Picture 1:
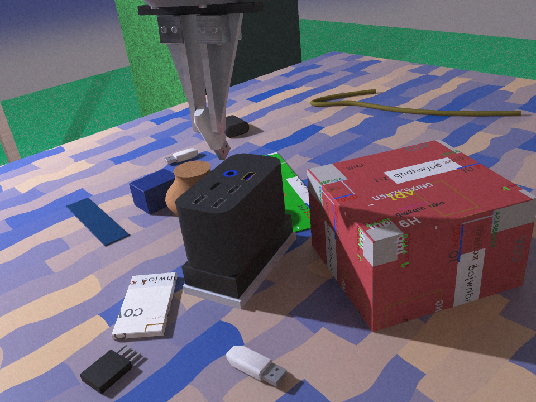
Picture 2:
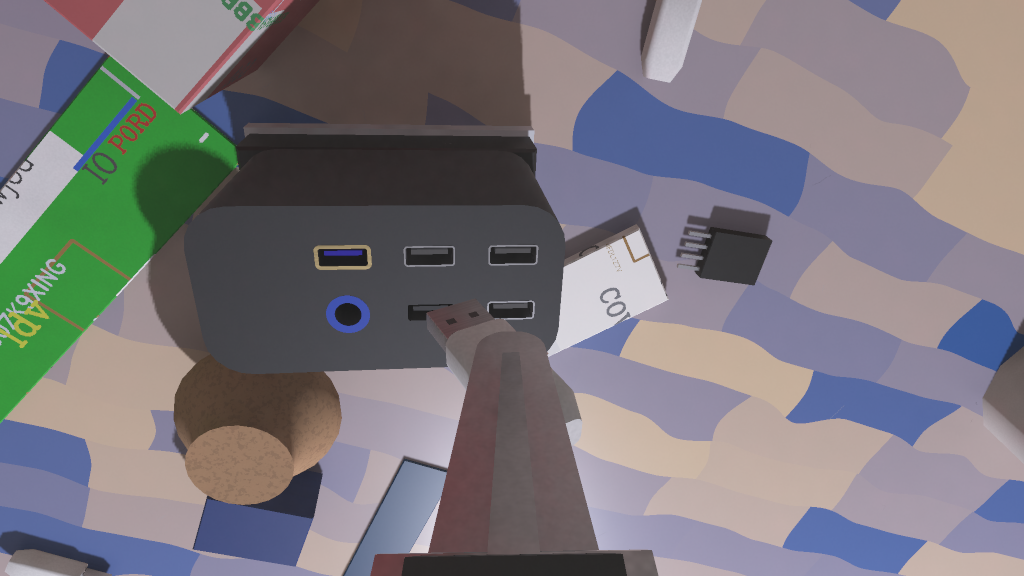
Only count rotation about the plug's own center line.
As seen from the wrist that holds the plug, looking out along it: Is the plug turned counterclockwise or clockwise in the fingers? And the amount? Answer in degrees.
counterclockwise, 1°
